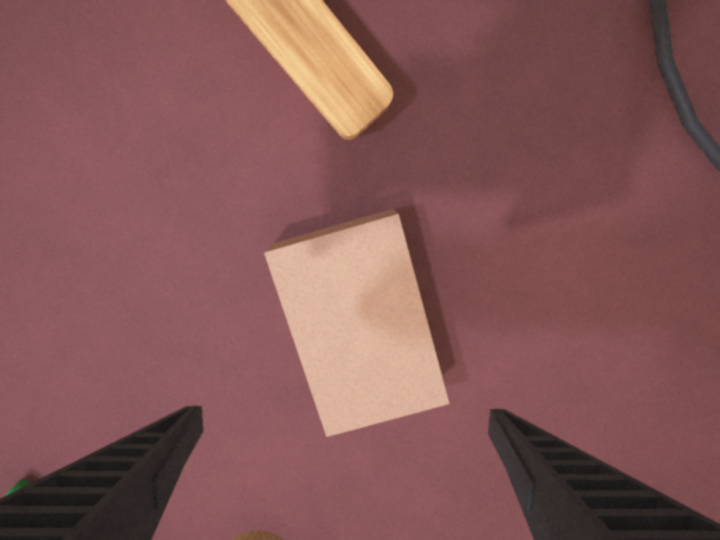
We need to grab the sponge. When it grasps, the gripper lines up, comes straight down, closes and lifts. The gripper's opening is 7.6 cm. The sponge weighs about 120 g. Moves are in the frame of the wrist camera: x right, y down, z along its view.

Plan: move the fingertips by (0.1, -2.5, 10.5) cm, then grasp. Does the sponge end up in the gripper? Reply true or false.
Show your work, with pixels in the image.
Open fingertips: (277, 298) and (431, 301)
Their height above the table: 0.5 cm
Way in: clear.
The fingers overlap it by 2.1 cm from their tips.
Width at the pads: 6.5 cm
Once gripped, the pads press on it about 15° from head-on.
Weight: about 120 g
Center of mass: (360, 322), 0.9 cm horizontally from the middle of where it's gripped
The pads can hold that.
Answer: true

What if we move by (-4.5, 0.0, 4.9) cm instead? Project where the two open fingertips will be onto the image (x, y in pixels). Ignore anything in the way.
(128, 375) and (333, 378)

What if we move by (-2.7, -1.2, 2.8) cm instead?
(150, 354) and (383, 357)

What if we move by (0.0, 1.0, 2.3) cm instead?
(227, 427) and (468, 430)

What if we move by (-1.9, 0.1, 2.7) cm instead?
(172, 393) and (407, 396)

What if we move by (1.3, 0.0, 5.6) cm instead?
(286, 370) and (481, 373)

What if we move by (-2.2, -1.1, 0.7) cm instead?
(131, 372) and (402, 375)

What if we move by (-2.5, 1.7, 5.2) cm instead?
(183, 418) and (384, 420)

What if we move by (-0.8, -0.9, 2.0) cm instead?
(200, 367) and (446, 370)
